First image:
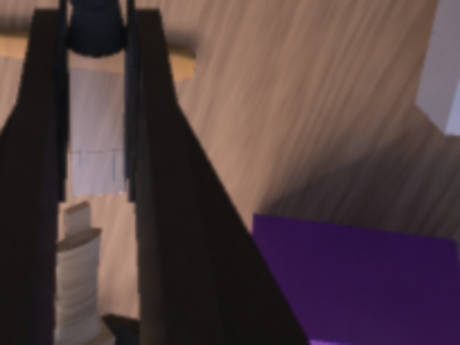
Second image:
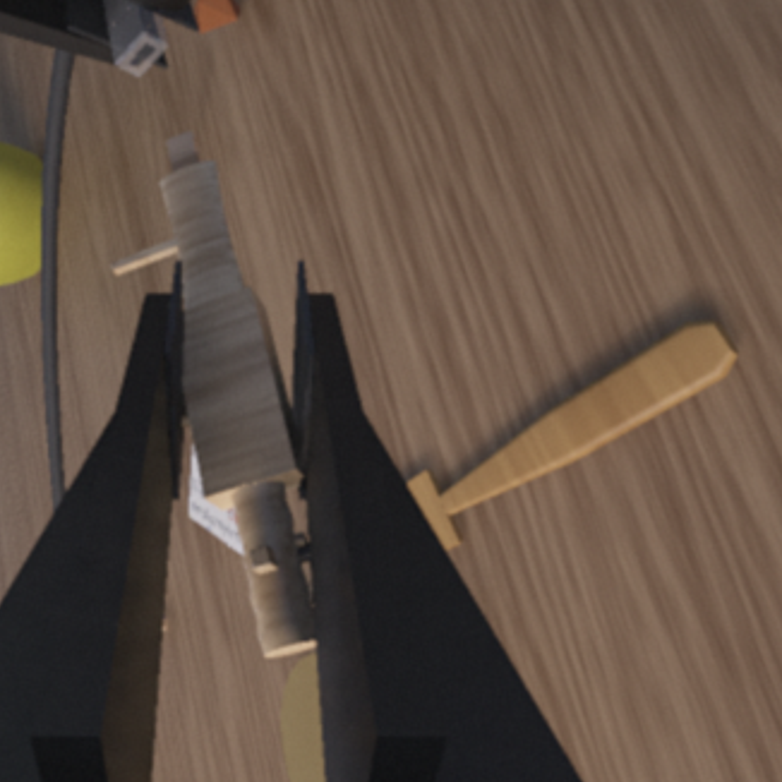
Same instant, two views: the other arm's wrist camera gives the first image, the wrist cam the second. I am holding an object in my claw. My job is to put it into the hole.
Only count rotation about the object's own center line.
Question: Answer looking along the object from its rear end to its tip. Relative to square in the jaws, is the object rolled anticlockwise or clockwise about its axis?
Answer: Anticlockwise

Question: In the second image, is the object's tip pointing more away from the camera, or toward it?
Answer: Away

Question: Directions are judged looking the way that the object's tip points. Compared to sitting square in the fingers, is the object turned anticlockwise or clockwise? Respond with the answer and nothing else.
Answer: Anticlockwise
